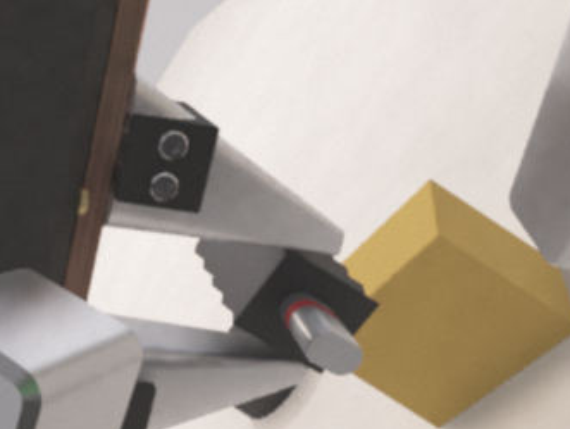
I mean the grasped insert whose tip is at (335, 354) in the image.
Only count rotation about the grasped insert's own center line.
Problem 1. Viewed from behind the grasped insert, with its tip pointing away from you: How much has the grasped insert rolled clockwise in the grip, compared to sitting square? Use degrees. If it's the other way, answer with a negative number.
-22
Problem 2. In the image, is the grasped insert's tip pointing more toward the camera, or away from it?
toward
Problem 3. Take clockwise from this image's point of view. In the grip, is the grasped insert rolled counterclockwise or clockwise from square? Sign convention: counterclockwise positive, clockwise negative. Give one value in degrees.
-22
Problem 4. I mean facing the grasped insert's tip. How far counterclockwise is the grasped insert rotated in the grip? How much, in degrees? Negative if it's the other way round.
-22
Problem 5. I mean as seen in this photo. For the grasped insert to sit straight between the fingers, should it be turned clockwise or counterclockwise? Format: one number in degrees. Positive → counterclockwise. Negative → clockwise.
+22
